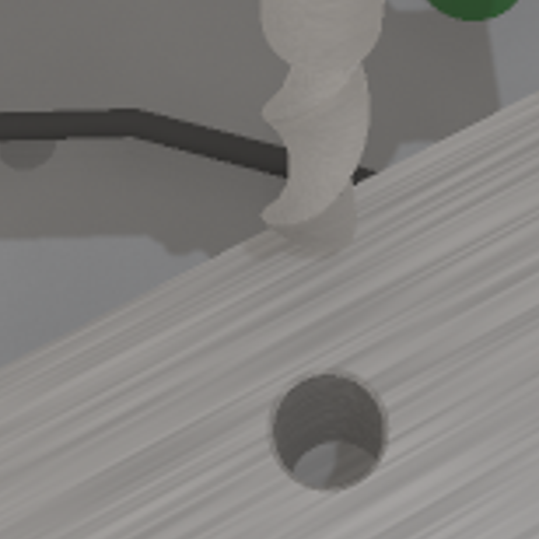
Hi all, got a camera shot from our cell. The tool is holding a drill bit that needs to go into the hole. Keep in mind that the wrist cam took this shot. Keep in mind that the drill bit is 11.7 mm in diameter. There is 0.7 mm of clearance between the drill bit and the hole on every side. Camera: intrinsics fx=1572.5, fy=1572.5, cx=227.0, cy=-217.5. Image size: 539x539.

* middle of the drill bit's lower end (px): (308, 225)
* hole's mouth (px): (328, 427)
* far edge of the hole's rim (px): (320, 373)
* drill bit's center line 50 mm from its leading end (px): (320, 36)
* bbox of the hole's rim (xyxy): [273, 372, 383, 485]
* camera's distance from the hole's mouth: 20.1 cm
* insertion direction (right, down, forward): [0.10, 0.66, 0.74]
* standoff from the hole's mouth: 6 mm
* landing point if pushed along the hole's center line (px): (311, 248)
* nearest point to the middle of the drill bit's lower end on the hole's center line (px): (325, 407)
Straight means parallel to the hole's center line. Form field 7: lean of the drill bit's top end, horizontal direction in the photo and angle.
Right, 4°
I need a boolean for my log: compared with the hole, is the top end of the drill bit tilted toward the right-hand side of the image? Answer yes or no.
yes
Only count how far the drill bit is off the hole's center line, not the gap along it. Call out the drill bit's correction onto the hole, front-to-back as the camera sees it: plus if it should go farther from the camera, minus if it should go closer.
-22 mm
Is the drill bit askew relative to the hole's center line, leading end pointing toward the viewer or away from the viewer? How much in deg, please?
away, 5°
